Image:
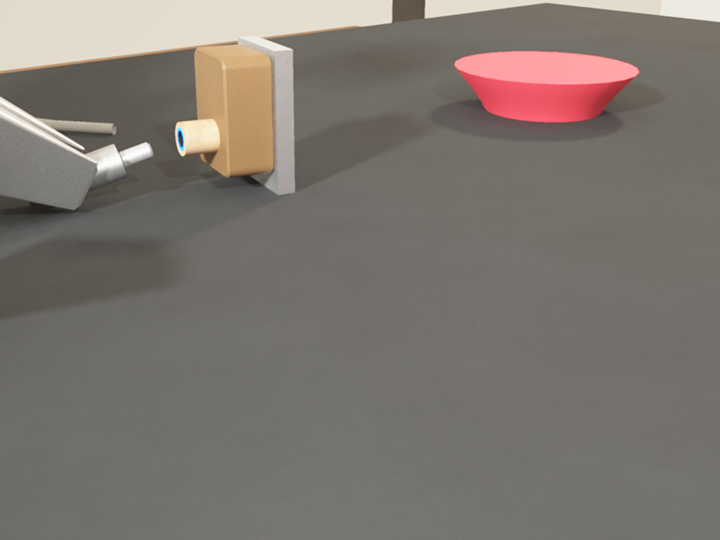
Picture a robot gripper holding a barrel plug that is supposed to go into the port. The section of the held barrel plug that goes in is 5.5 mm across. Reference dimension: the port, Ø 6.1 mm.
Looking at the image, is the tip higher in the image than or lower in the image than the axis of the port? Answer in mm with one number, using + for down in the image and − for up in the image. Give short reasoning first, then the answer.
Tip at [151, 149], port at [180, 139]
Gap along the axis ≈ 10.7 mm
Pushed straight in, it lands at [181, 145]
Its miss has a component of 6.7 px down in the image
Scale that way ≈ 2.93 px/mm
Offset = 6.7 / 2.93 = 2.3 mm
So: 2.3
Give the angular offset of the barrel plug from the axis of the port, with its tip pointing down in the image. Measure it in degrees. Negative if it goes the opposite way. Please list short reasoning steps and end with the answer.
Tip at [151, 149]
10 mm back along its center line: [123, 159]
If it were straight, that would be at [122, 152]
The difference has a component of 7.1 px down in the image
At about 3.0 px/mm, that's 7.1 / 3.0 = 2.4 mm
Its back end leans asin(2.4 / 10) = 14° that way, so its tip points up in the image
So: -14
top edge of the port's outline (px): [179, 130]
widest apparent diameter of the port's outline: 18 px
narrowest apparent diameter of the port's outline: 5 px
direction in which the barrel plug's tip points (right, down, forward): [0.90, -0.38, 0.22]
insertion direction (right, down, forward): [0.89, -0.16, 0.43]
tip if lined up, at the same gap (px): [150, 142]
